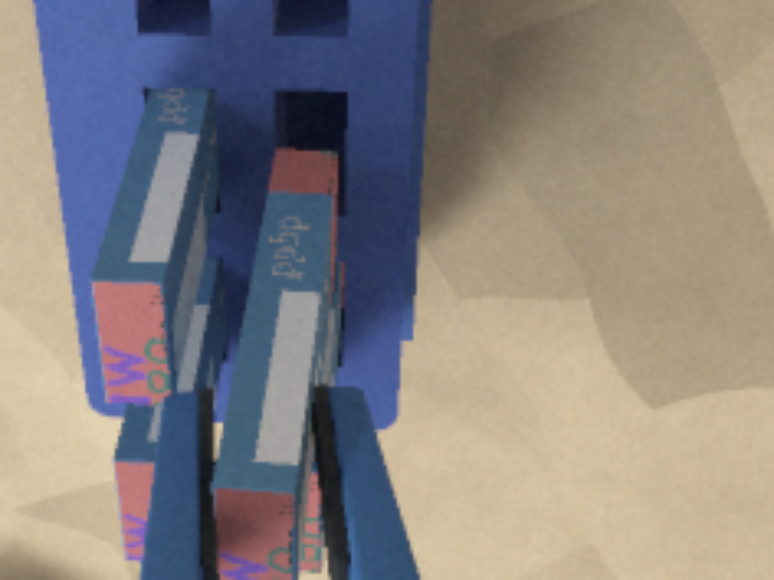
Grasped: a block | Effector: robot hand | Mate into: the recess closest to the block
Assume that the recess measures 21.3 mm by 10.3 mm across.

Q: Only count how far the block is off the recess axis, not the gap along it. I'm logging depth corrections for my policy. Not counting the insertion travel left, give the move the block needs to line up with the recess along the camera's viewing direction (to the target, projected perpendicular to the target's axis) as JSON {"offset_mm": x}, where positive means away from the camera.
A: {"offset_mm": -5.5}
